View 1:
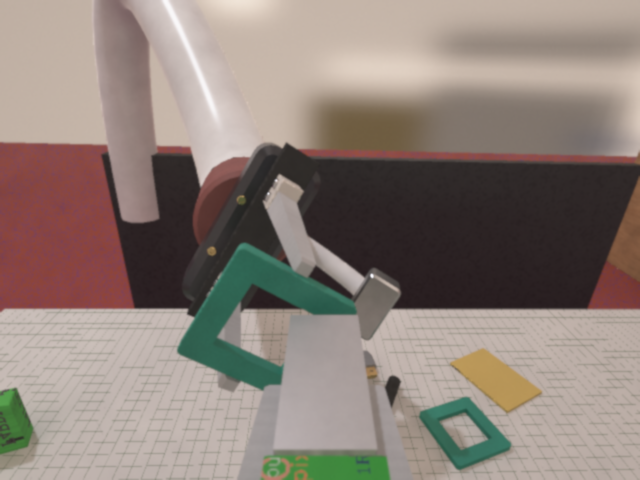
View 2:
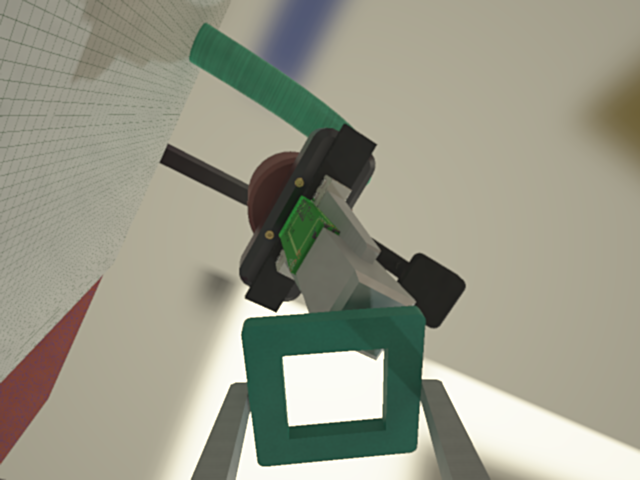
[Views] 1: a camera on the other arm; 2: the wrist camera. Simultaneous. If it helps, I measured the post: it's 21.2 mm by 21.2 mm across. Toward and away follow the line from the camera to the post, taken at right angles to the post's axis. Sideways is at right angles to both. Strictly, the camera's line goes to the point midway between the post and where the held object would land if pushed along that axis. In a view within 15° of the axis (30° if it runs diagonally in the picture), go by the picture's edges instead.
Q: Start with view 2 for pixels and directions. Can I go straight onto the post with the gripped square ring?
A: No. Tilt the gripped square ring's back end 6 deg right, pivoting on its leading end. Roll it 34 deg clockwise, as seen from its back end. Shift the gripped square ring 16 mm right and 11 mm towards the camera. Then guide it straight on.
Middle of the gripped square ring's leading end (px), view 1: (267,331)
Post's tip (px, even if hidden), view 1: (324,337)
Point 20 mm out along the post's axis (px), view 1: (323,303)
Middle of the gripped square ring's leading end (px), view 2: (334,383)
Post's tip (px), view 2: (368,320)
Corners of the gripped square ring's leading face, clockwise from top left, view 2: (241,317), (420,304), (412,439), (258,453)
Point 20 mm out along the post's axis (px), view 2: (394,363)
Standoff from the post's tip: 3 mm
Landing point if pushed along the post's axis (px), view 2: (332,375)
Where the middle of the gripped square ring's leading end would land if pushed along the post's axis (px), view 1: (265,338)
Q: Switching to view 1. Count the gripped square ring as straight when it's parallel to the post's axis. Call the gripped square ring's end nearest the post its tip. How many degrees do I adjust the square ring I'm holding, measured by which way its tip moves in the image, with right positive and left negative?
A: -5°
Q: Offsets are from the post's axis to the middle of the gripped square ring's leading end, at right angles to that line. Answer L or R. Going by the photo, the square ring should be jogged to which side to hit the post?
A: R
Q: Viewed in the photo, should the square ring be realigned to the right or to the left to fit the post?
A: Right
